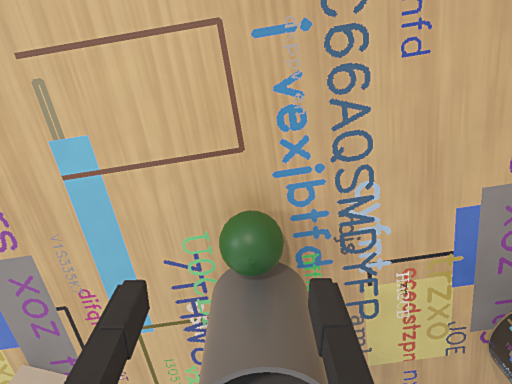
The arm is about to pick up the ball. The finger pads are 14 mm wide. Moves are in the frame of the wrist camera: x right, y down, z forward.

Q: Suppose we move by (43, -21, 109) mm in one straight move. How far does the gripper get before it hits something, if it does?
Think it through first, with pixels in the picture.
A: Path of the gripper's tip: (228, 293) to (296, 224)
Height above the table: 96 mm to -12 mm
After 73 mm, a finger hits the ball at (221, 252).
Answer: About 73 mm

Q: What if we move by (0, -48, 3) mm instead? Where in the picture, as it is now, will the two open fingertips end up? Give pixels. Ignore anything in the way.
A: (150, 186) and (307, 185)

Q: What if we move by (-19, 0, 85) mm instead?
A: (157, 259) and (263, 258)

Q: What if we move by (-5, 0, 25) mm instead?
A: (152, 280) and (291, 279)
